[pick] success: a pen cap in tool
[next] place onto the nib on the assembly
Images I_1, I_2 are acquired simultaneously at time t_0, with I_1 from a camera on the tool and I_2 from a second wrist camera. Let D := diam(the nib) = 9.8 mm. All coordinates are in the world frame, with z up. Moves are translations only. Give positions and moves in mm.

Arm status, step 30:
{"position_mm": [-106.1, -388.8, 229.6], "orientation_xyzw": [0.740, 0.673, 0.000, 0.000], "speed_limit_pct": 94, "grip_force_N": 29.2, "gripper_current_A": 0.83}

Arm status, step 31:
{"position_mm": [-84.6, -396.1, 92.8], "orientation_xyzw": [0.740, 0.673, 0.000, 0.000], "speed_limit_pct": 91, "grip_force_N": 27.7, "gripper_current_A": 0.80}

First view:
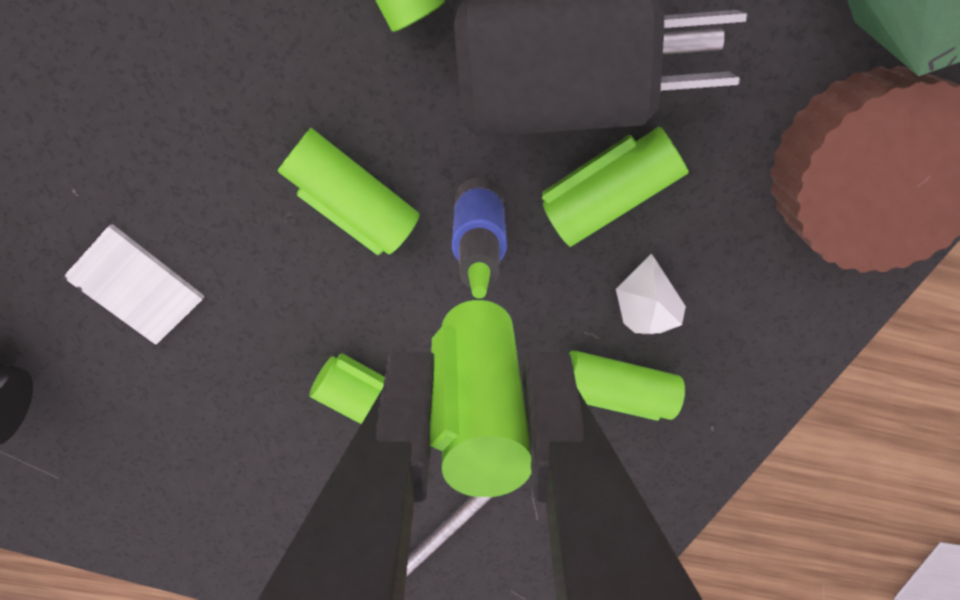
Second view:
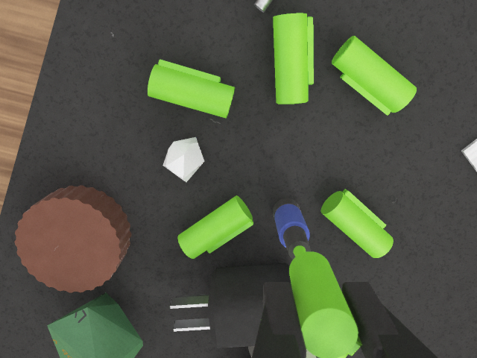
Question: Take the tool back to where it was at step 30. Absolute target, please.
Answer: [-106.1, -388.8, 229.6]

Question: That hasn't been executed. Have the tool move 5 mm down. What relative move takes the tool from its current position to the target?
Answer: [0.0, 0.0, -5.0]

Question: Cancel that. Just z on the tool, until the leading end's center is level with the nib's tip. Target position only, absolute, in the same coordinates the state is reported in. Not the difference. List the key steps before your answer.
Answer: Now at [-84.6, -396.1, 92.8]
Move by [0.0, 0.0, -10.0]
x: -84.6 + 0.0 = -84.6
y: -396.1 + 0.0 = -396.1
z: 92.8 - 10.0 = 82.8
So: [-84.6, -396.1, 82.8]
